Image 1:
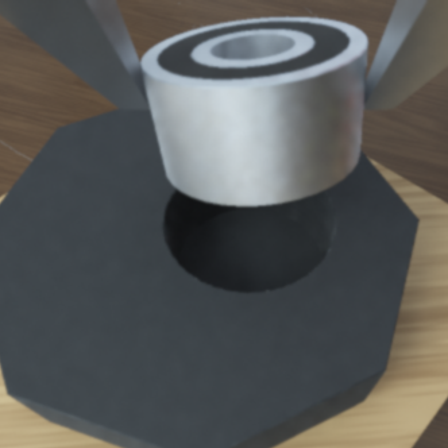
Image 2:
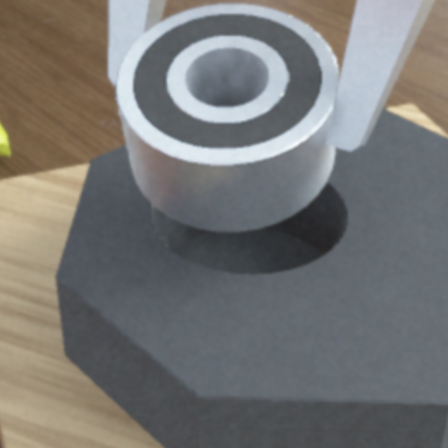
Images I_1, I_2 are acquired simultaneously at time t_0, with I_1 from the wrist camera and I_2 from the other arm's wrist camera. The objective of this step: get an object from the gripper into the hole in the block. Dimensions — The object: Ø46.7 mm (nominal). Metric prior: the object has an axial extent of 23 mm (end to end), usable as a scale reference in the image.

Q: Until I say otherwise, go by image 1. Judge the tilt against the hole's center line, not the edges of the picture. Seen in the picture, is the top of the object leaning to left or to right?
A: left

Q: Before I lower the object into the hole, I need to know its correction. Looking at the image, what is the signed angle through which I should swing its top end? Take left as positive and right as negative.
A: -5°

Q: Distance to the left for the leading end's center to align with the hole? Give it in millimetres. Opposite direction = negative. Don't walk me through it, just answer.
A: 3

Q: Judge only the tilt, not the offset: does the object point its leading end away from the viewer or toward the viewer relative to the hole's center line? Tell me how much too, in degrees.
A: 18° toward

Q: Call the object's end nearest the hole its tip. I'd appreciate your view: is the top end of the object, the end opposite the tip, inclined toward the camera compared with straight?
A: No

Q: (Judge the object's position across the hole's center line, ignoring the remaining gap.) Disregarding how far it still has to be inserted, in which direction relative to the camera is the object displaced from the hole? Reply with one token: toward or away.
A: away

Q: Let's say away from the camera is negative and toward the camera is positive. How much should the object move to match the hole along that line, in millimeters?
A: +4 mm

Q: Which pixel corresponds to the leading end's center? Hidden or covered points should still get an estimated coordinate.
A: (261, 154)

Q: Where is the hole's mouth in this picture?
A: (249, 218)

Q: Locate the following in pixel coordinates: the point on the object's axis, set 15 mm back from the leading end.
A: (255, 88)

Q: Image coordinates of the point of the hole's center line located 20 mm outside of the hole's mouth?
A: (248, 162)

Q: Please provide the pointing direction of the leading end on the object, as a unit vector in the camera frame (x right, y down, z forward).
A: [0.09, 0.70, 0.71]

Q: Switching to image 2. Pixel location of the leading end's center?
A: (232, 147)

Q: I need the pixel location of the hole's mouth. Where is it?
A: (249, 210)

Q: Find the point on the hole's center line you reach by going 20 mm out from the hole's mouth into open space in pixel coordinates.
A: (251, 140)

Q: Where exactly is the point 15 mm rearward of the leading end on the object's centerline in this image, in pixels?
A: (229, 103)

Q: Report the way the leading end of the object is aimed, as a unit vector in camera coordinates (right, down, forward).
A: [0.03, 0.64, 0.77]

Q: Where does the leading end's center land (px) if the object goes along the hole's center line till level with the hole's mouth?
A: (231, 214)

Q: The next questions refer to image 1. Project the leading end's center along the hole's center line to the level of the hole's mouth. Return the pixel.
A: (260, 207)
